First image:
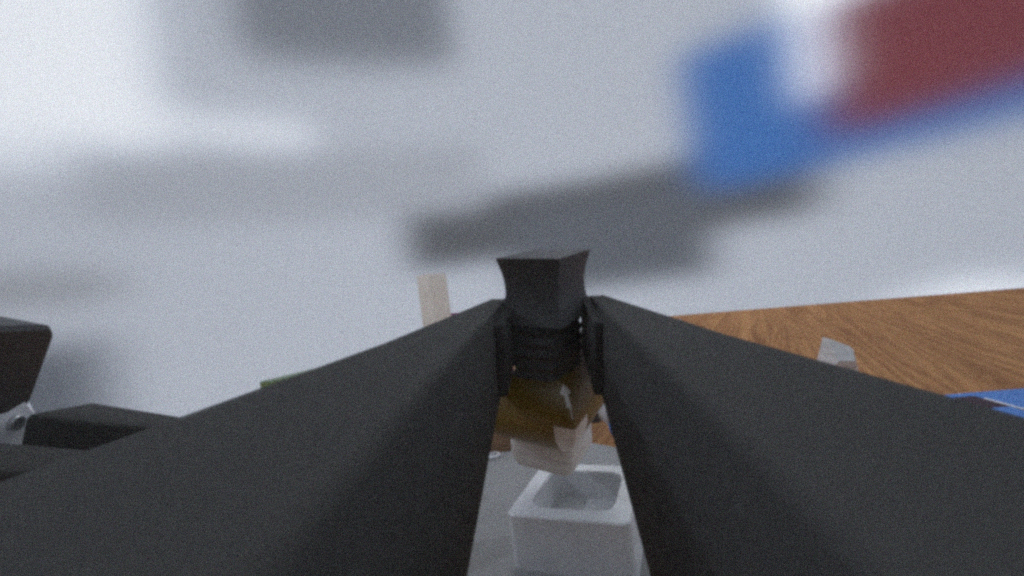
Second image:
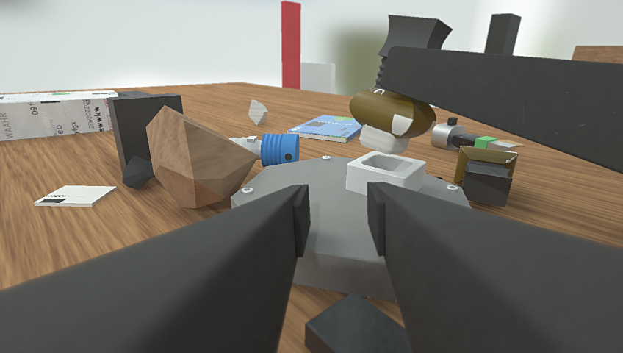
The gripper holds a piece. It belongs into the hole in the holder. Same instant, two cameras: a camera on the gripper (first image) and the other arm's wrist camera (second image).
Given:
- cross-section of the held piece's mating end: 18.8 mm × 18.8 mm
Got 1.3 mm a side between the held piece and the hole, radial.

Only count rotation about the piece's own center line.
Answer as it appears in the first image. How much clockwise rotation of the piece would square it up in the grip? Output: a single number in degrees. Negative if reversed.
-24

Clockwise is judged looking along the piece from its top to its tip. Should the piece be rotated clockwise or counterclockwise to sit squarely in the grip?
counterclockwise
